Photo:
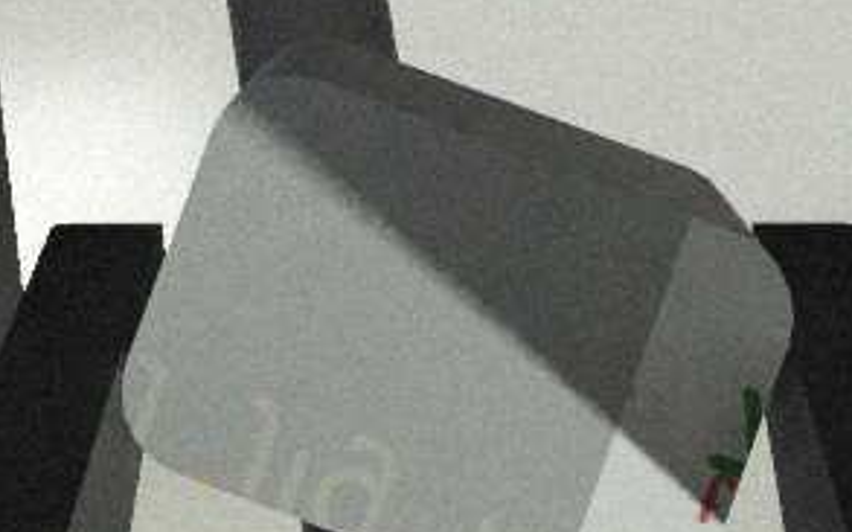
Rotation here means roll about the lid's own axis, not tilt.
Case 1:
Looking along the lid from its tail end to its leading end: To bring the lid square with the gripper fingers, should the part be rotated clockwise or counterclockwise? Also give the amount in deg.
counterclockwise, 20°
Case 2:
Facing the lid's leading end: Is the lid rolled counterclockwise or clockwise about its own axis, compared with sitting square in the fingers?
counterclockwise
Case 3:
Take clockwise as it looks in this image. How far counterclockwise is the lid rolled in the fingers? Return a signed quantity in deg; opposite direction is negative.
-20
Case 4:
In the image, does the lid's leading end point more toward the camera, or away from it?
away
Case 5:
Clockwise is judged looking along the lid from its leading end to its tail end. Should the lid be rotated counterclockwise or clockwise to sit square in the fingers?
clockwise
